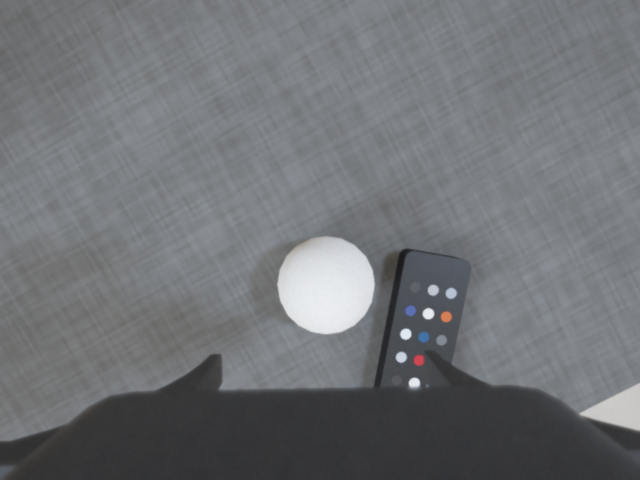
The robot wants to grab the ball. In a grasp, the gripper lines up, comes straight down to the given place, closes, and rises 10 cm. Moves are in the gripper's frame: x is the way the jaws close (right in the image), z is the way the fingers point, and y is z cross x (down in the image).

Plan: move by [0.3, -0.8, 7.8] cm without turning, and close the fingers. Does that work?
No.
